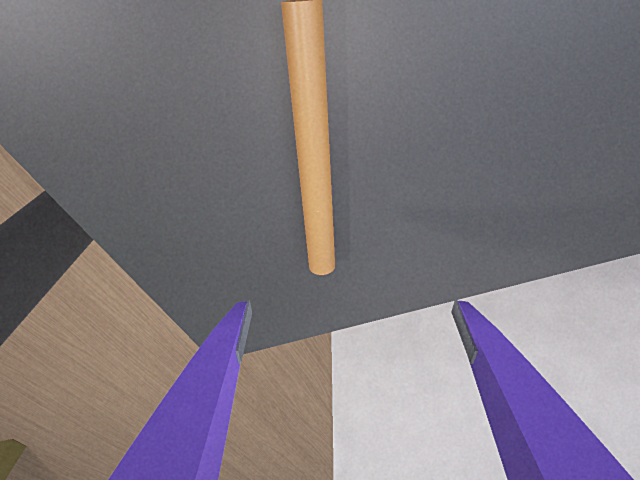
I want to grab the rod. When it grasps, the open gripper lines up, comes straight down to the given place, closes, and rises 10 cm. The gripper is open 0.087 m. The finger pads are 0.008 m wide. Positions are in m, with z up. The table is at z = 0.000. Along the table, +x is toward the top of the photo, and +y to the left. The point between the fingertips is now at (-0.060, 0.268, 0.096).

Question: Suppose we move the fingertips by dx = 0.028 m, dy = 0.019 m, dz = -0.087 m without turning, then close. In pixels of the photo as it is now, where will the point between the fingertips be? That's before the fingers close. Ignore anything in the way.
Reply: (313, 161)

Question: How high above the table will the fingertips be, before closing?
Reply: 0.010 m

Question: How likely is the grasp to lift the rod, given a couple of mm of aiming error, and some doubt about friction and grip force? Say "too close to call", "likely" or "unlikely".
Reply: likely

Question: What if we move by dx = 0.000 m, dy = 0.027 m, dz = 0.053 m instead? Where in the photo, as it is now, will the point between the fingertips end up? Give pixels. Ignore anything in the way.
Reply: (274, 432)

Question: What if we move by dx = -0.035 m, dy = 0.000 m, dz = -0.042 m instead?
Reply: (344, 294)

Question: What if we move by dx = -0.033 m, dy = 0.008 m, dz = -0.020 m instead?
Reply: (330, 321)

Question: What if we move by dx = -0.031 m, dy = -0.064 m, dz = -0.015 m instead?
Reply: (470, 327)

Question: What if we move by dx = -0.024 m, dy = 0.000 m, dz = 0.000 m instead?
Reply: (348, 340)

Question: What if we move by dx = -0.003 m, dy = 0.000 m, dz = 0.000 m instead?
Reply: (351, 310)

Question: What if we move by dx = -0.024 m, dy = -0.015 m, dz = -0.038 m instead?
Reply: (371, 286)

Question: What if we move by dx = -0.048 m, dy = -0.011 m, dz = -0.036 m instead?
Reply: (361, 316)
